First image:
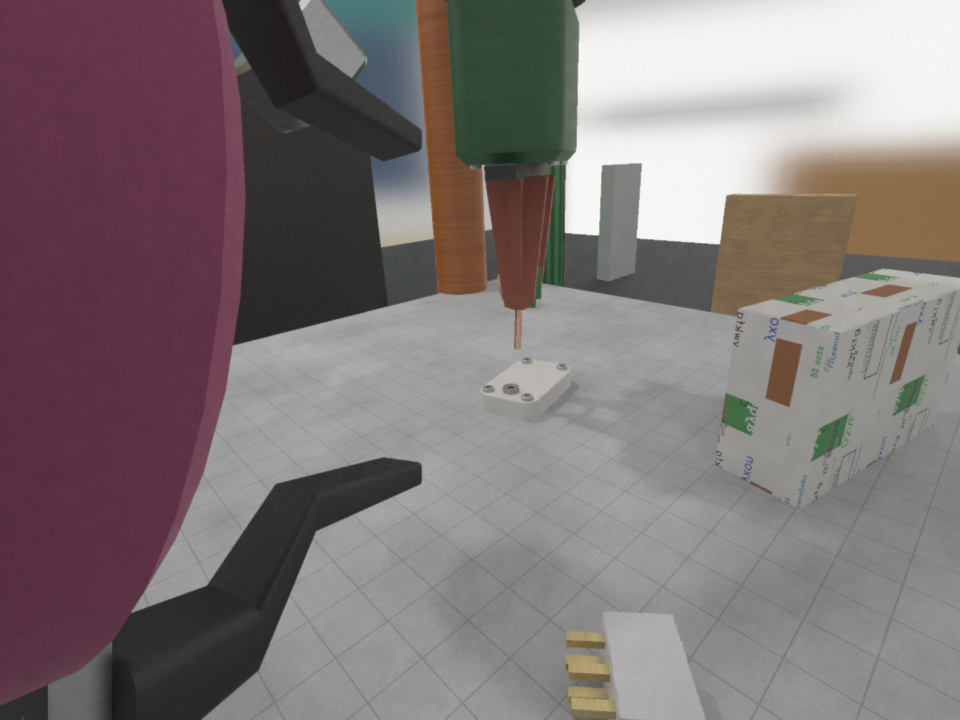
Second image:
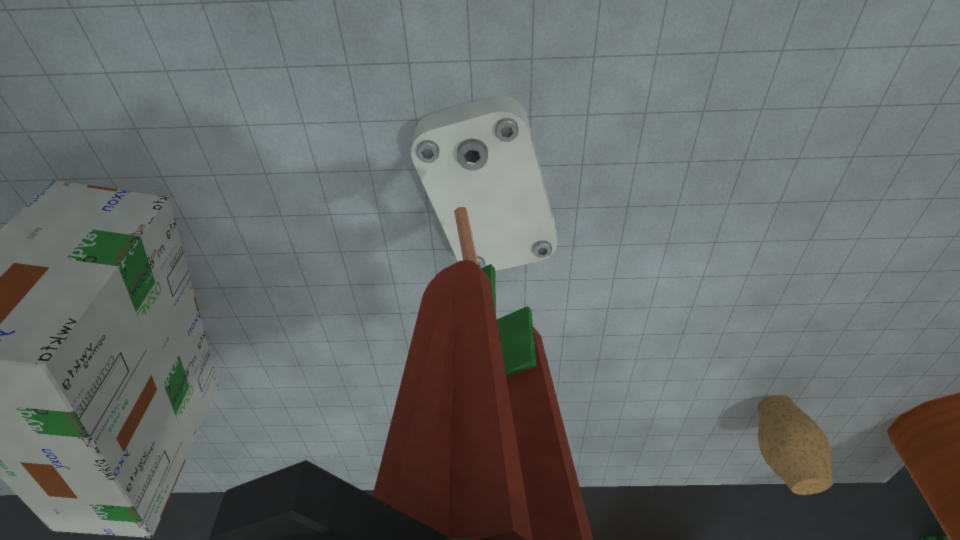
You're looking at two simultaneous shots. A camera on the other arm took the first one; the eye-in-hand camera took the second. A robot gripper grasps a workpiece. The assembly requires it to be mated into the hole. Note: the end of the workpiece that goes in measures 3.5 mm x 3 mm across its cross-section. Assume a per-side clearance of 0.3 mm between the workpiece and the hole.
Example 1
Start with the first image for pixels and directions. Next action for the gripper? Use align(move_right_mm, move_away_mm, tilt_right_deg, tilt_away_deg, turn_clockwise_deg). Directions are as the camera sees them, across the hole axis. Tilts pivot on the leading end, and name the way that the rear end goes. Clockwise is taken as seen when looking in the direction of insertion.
align(-3.8, 0.0, -3, -17, 1)
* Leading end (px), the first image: (517,349)
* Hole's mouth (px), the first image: (510,386)
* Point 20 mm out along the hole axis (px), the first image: (509,350)
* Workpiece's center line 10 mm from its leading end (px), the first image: (518,329)
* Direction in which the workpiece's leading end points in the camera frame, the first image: [-0.02, 1.00, 0.09]
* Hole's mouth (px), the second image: (472,157)
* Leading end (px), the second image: (460,210)
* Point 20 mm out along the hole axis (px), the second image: (471,199)
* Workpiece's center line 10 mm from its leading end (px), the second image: (466,242)
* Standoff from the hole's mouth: 2.07 cm
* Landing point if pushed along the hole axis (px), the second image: (463,165)
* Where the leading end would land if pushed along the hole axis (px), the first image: (518,386)
